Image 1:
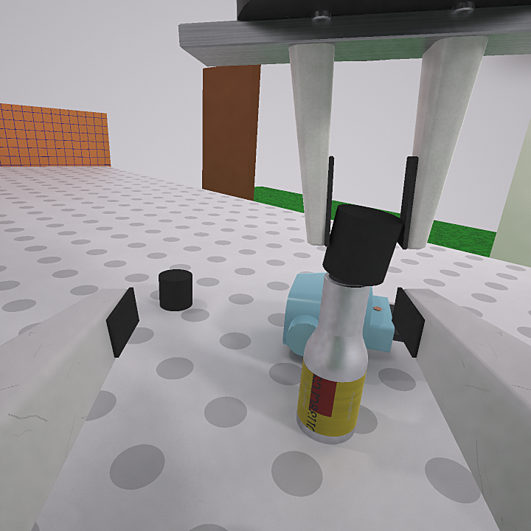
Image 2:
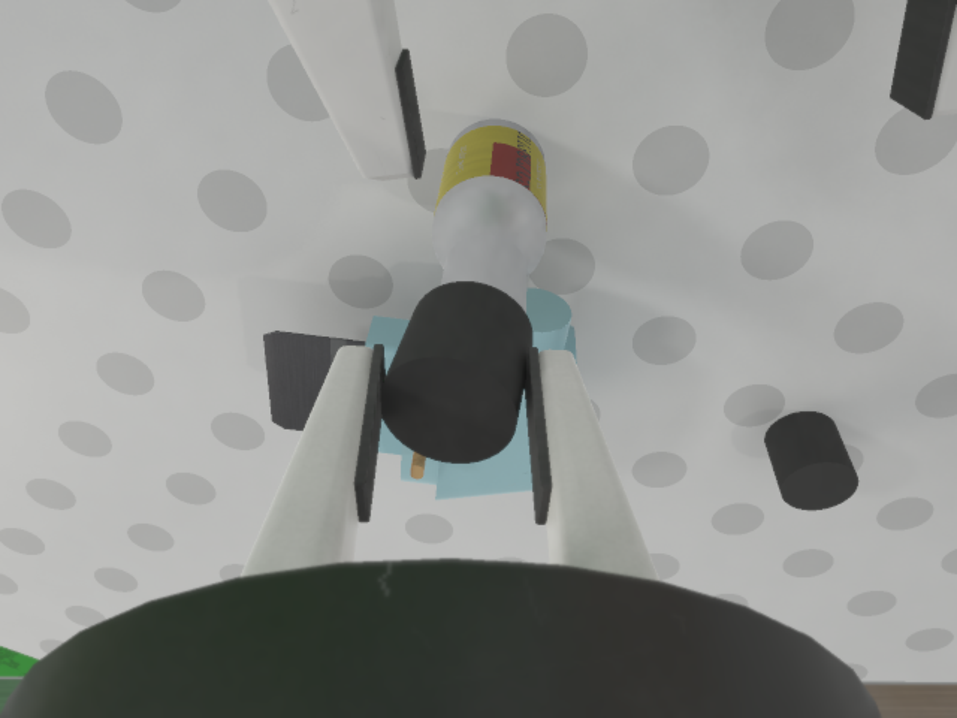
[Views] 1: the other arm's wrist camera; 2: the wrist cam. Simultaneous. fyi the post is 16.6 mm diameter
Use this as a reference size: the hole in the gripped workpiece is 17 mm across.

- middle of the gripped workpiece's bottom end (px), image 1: (352, 271)
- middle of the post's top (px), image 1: (347, 277)
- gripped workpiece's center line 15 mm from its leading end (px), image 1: (364, 231)
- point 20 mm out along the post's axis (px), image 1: (355, 223)
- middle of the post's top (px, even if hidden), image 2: (480, 329)
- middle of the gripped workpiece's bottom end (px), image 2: (472, 333)
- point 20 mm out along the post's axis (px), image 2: (472, 407)
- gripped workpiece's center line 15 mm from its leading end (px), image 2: (455, 387)
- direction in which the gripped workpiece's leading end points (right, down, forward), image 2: [0.17, -0.60, 0.78]
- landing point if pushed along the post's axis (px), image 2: (473, 323)
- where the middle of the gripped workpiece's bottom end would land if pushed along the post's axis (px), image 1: (351, 279)
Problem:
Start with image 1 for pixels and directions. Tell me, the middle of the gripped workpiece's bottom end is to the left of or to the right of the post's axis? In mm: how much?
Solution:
right, 1.4 mm
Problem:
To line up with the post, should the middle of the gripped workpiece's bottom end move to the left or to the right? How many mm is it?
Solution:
left, 1.4 mm
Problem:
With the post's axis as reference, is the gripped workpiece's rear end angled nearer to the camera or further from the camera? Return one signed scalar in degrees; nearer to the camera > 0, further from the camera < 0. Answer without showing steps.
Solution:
1
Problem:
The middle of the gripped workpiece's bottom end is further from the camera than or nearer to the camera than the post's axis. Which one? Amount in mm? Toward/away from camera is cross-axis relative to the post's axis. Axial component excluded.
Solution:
nearer, 1.3 mm
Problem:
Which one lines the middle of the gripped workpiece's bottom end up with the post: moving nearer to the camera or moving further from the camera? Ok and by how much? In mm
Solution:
further, 1.3 mm
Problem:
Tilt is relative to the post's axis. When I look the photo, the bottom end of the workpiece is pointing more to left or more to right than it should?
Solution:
left
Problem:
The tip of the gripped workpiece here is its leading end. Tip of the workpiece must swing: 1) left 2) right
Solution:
2
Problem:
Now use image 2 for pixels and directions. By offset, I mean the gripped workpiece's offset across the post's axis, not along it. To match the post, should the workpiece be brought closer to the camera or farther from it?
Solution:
Farther
